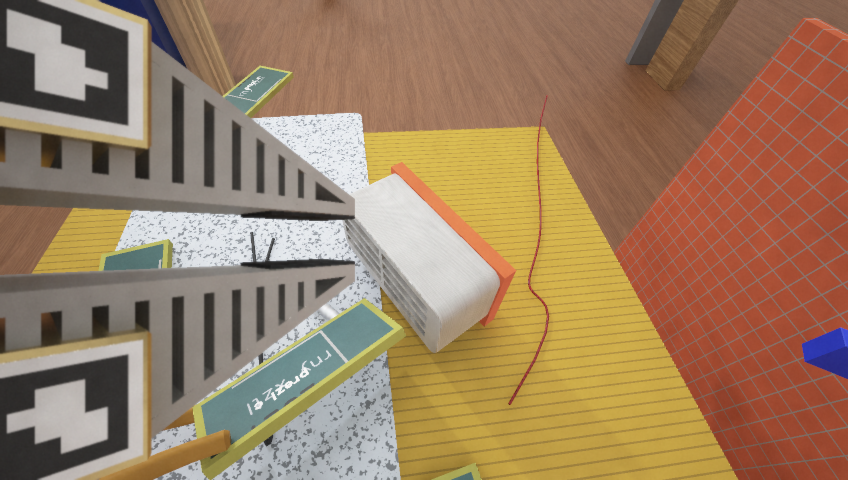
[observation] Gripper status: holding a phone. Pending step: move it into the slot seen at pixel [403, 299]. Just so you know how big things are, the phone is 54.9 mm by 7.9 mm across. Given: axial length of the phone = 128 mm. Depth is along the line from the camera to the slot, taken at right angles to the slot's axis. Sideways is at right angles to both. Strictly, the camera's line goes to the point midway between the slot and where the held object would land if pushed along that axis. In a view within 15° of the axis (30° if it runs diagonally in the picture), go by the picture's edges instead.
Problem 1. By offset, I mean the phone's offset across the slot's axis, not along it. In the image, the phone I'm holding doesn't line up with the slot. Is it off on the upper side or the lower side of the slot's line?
lower
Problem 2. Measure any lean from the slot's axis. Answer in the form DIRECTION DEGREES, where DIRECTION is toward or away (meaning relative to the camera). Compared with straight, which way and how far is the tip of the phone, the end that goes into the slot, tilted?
away 3
